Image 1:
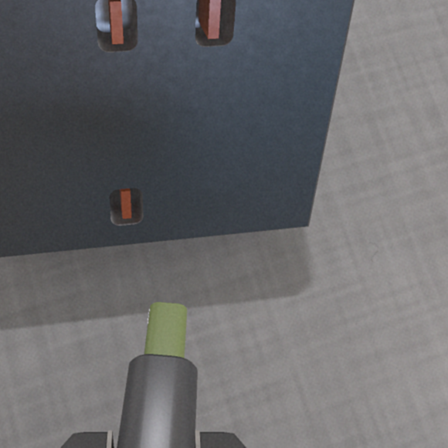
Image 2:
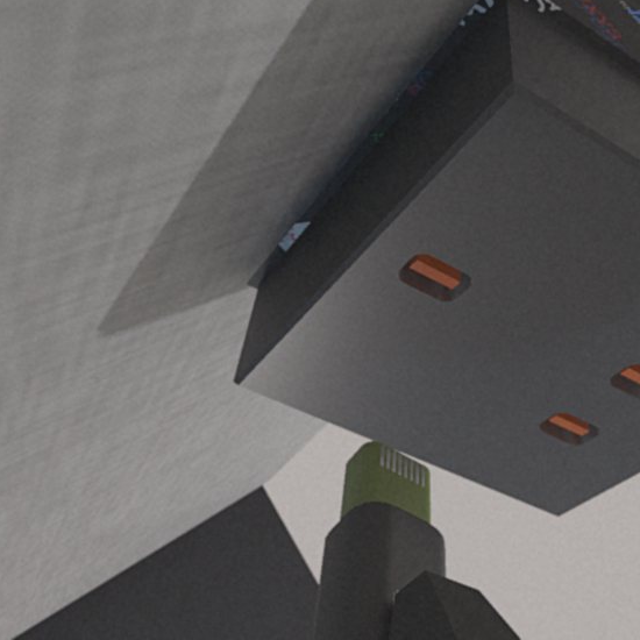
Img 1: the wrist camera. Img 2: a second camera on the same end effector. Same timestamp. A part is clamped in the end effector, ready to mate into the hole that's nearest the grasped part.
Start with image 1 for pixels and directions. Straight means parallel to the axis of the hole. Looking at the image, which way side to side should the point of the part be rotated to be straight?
Left
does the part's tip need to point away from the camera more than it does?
yes
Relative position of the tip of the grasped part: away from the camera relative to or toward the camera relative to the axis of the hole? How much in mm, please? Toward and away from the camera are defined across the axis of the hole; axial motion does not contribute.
3 mm away
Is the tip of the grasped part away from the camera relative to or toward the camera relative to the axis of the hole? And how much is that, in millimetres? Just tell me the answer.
3 mm away
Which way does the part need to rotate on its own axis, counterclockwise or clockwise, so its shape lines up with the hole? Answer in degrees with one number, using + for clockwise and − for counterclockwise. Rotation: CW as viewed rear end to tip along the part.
0
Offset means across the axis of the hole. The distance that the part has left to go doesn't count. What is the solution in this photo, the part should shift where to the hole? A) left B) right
A
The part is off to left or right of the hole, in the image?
Right
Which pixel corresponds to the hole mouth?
[126, 207]
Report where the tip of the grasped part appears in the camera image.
[168, 317]
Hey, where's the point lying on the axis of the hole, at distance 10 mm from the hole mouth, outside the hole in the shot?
[130, 235]
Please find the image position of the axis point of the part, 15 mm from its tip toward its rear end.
[161, 394]
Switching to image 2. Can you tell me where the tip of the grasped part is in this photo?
[388, 468]
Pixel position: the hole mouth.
[434, 278]
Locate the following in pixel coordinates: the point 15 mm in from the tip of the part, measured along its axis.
[383, 568]
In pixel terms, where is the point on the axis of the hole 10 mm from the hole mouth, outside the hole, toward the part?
[432, 327]
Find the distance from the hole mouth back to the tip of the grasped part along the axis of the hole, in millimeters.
32
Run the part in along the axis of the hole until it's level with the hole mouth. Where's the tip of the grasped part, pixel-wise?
[402, 289]
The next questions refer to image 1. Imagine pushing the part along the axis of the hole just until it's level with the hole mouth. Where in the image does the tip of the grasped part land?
[149, 213]
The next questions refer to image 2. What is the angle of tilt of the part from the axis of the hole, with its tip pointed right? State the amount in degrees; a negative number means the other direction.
-2
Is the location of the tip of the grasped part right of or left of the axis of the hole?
left
